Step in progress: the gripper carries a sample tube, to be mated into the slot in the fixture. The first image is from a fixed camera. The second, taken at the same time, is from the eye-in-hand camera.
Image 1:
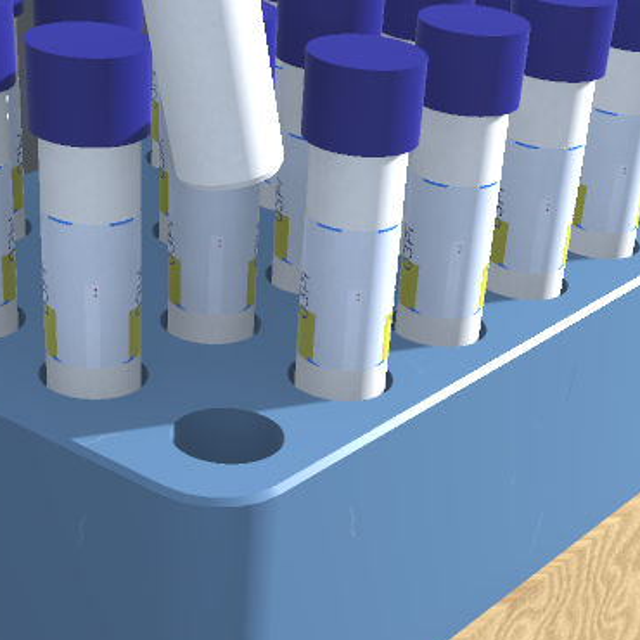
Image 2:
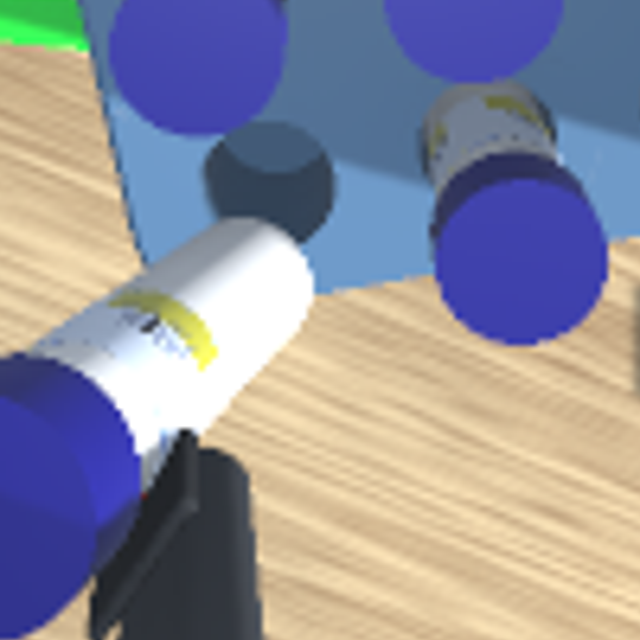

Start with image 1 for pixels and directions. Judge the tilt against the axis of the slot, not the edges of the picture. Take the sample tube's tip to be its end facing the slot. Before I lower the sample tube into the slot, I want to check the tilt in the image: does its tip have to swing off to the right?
No
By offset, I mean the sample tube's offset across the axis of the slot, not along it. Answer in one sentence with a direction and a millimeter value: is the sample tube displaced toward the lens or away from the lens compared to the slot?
It is displaced 0.8 mm toward the lens.
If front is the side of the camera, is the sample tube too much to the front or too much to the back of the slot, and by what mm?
Too much to the front, 0.8 mm.
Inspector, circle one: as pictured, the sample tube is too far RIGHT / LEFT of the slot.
Left
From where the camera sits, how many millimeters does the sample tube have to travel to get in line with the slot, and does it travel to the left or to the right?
0.8 mm, to the right
